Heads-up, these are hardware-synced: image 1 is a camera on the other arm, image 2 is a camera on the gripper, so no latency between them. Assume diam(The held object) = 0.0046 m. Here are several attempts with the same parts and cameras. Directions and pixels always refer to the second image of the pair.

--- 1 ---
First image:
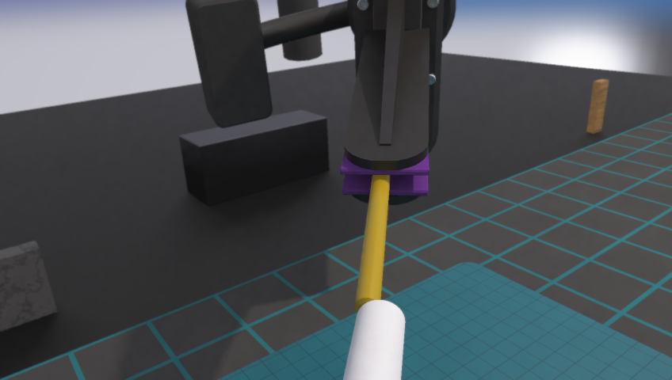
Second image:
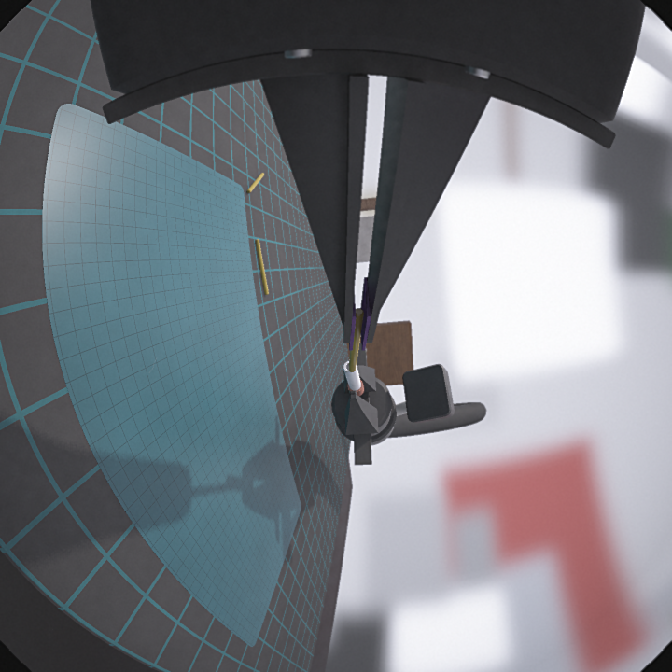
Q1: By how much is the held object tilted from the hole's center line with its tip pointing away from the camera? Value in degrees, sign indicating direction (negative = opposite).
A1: +4
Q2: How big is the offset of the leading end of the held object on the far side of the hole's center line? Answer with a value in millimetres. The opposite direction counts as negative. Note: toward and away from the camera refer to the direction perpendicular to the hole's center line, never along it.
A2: -2.8
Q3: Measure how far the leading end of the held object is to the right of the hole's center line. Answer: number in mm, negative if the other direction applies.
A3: +0.8
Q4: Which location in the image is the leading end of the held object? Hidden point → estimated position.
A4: (352,369)
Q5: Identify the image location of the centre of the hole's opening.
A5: (349,366)
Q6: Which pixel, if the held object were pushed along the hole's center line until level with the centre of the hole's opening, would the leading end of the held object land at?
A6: (352,369)

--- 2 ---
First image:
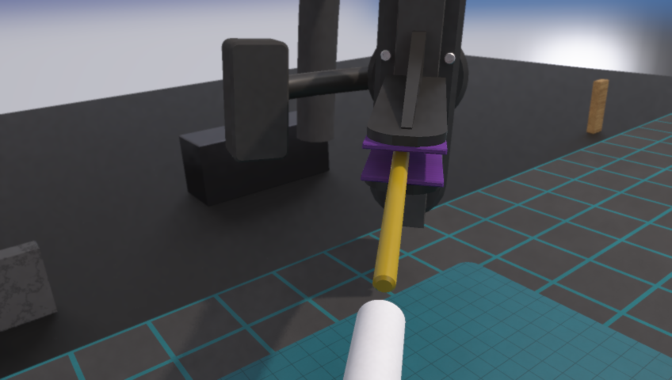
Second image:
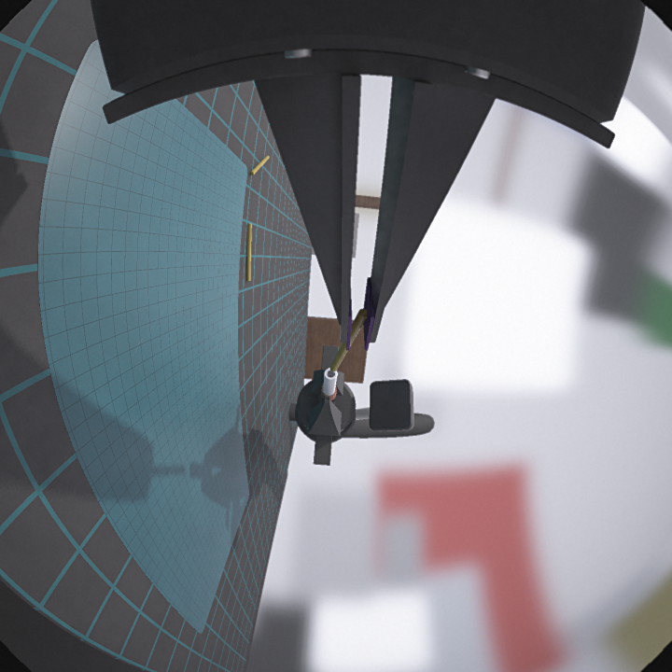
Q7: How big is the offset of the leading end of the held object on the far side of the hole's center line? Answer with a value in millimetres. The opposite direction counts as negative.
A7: -0.1
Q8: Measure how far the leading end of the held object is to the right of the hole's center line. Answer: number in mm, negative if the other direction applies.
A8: +1.2
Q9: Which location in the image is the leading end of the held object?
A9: (333,368)
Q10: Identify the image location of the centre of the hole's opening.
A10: (330,373)
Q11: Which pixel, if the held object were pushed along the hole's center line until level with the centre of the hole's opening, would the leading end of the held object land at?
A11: (332,374)

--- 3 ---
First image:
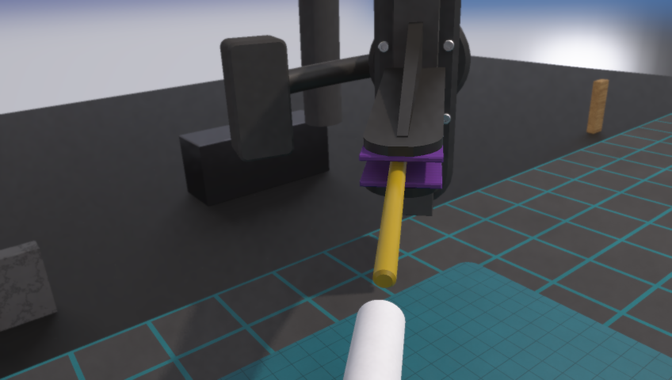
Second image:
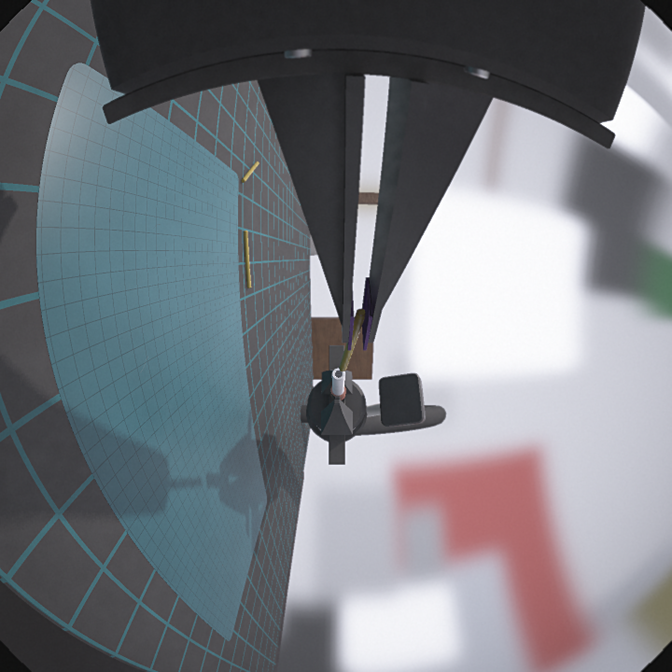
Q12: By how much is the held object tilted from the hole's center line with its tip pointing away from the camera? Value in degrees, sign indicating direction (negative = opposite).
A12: 0
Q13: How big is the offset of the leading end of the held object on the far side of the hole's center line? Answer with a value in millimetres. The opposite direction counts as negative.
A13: 0.0
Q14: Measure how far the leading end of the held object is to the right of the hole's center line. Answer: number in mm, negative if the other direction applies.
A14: +2.4
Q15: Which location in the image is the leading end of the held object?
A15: (342,368)
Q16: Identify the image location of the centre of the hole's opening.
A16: (338,374)
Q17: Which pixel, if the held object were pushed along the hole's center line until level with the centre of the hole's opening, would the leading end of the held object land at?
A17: (342,374)

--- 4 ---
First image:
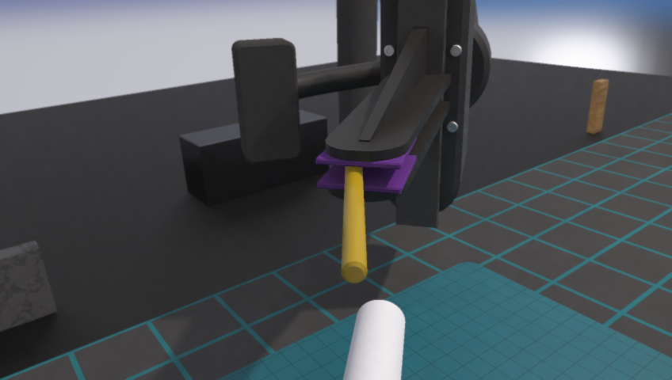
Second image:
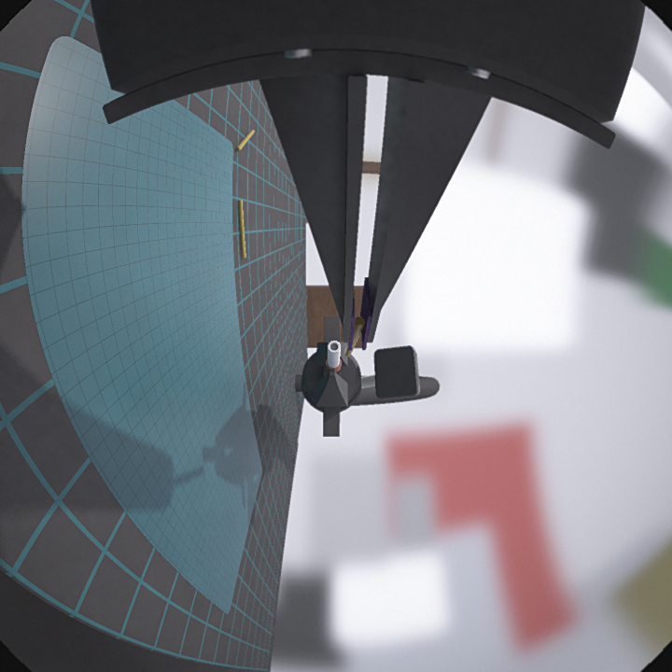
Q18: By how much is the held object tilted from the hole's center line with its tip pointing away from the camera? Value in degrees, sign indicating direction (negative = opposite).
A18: +8
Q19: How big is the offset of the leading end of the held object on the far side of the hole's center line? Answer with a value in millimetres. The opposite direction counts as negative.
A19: -3.8
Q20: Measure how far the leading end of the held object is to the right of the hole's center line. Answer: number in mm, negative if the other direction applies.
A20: +9.2
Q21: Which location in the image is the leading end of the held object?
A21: (347,353)
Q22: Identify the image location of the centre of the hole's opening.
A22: (334,346)
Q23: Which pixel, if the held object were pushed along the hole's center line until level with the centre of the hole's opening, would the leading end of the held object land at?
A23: (347,353)

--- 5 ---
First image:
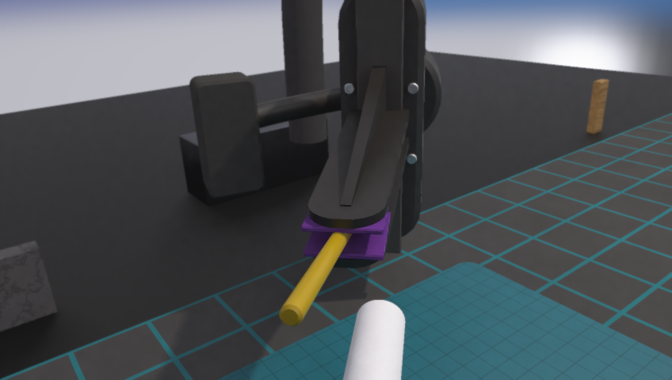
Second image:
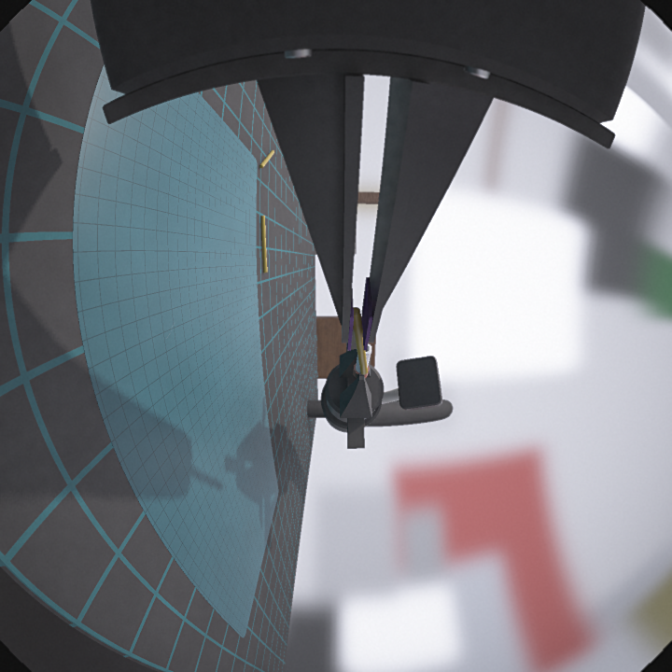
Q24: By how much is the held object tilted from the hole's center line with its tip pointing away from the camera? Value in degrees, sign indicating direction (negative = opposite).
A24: -1
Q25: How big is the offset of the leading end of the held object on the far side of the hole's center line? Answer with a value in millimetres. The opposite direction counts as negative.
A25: -17.1
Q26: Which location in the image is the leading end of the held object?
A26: (364,371)
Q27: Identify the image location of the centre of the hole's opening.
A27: (365,348)
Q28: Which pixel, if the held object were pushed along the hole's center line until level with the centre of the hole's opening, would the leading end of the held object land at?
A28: (364,372)
